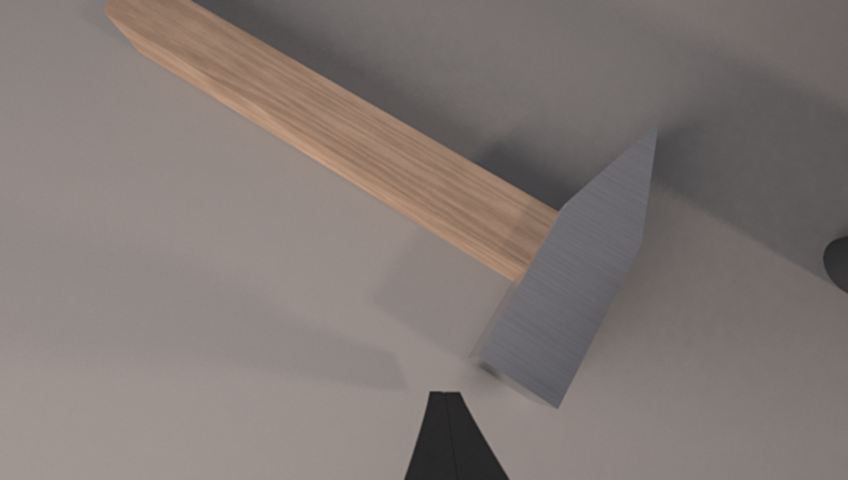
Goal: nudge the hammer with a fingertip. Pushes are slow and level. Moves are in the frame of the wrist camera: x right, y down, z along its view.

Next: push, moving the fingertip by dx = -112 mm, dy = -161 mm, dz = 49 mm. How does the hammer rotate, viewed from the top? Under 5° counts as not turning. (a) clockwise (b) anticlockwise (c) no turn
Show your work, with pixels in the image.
The push goes from (444, 405) to (205, 28).
In the image, it goes mostly up.
The center of mass is at (535, 254).
The push's line passes left of the center of mass.
Pushing up, left of the center of mass, turns it clockwise.
Answer: a

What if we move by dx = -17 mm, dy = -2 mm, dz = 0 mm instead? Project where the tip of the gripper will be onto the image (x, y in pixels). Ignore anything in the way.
(397, 400)

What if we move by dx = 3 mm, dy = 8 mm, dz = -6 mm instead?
(455, 435)
